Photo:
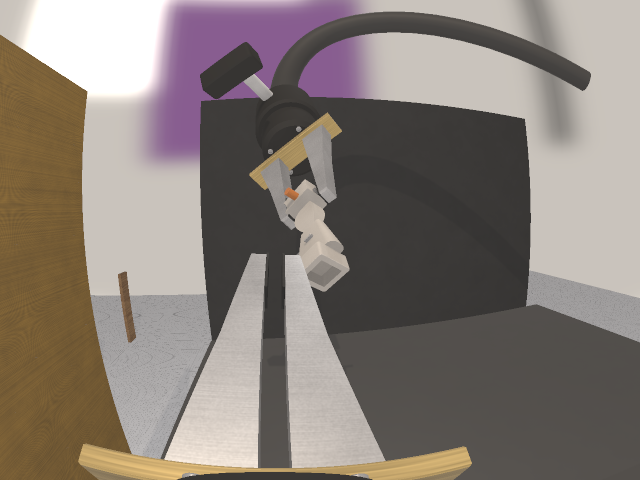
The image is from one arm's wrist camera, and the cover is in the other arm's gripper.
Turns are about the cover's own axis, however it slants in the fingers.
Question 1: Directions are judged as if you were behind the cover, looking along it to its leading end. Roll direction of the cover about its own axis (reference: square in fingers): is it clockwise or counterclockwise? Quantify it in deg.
12.3° clockwise
